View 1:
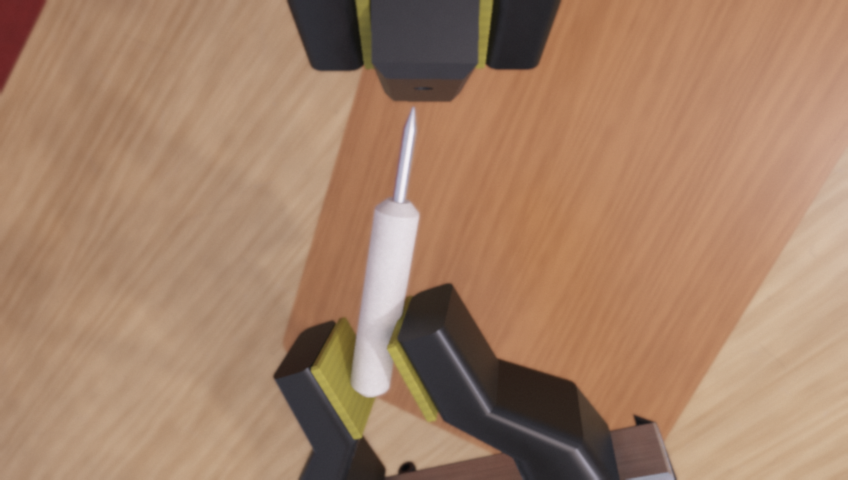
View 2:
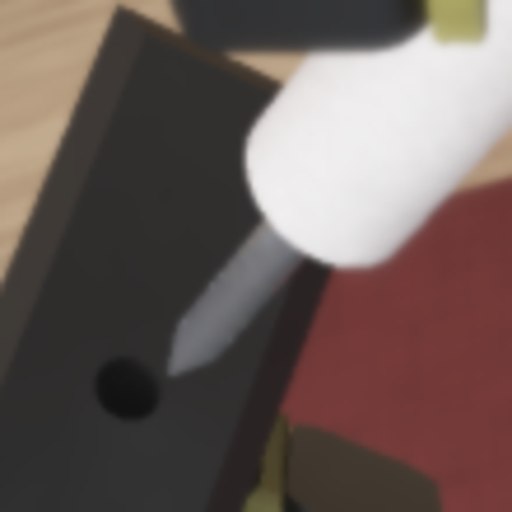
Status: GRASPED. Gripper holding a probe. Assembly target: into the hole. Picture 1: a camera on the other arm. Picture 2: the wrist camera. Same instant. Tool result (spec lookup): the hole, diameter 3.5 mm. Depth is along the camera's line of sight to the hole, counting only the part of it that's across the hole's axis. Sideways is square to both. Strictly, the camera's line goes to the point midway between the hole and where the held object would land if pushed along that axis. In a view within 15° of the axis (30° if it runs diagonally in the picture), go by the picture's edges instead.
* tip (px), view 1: (413, 106)
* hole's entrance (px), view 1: (423, 88)
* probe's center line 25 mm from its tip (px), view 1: (392, 240)
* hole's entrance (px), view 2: (128, 388)
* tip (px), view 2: (171, 372)
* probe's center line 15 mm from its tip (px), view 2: (293, 227)
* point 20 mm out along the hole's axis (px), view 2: (197, 233)
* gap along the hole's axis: 3.0 mm
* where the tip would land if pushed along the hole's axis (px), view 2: (161, 393)
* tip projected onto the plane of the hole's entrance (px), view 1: (413, 88)
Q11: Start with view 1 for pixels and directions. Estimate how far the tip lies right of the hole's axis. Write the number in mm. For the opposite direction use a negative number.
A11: -1.7
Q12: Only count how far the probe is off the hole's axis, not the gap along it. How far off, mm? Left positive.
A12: 1.7 mm
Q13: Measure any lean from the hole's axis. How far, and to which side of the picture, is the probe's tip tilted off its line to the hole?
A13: 9° to the right
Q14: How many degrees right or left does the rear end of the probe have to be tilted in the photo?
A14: 9° right.
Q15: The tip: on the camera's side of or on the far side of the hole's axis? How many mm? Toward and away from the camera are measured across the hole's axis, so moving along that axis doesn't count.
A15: 0.5 mm to the far side
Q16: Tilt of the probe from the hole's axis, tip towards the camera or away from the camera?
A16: towards
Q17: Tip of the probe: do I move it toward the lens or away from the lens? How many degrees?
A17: Away from the lens, 12°
